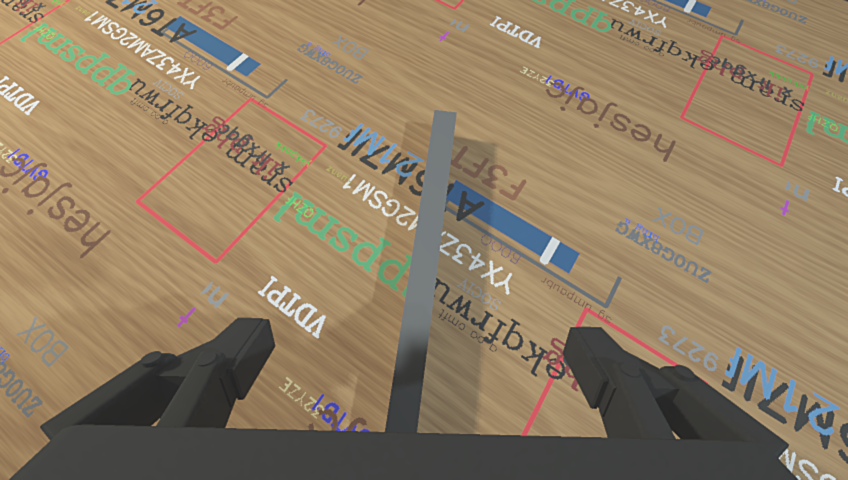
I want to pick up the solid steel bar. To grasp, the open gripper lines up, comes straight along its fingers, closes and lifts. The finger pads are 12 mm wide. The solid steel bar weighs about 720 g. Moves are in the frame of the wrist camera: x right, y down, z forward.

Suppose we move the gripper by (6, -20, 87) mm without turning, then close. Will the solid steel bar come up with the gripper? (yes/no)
yes

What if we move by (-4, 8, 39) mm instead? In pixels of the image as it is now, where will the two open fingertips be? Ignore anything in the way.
(303, 324) and (519, 329)

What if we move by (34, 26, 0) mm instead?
(371, 405) and (663, 412)
